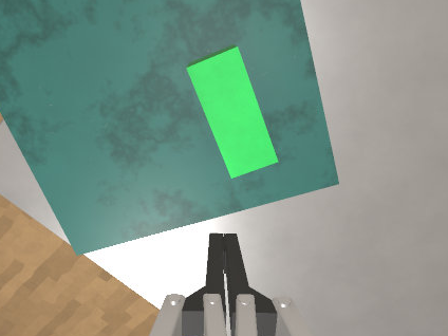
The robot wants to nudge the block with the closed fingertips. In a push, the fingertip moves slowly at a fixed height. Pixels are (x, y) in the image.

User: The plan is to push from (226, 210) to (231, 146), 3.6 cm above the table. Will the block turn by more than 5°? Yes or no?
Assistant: No
